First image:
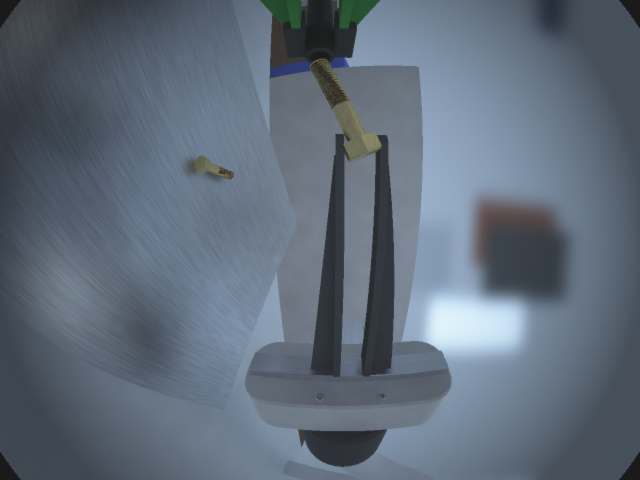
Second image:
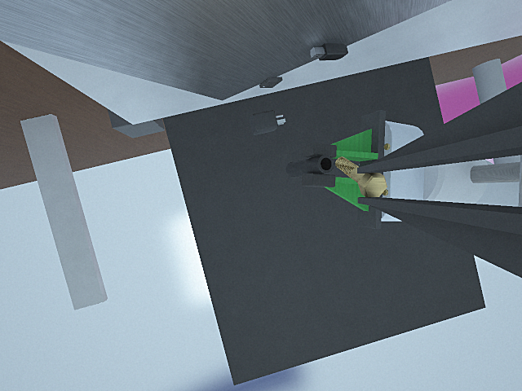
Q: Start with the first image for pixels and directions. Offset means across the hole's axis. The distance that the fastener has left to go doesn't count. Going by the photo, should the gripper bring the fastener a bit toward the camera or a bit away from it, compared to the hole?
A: A bit away from the camera, 6 mm.
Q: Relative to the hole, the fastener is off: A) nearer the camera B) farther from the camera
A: A
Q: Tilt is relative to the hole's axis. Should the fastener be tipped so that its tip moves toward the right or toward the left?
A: Its tip should move toward the right.
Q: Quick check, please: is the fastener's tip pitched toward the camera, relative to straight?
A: Yes
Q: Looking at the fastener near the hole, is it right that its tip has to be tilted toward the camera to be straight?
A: No
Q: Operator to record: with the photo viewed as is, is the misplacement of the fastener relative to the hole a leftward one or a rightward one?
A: Leftward
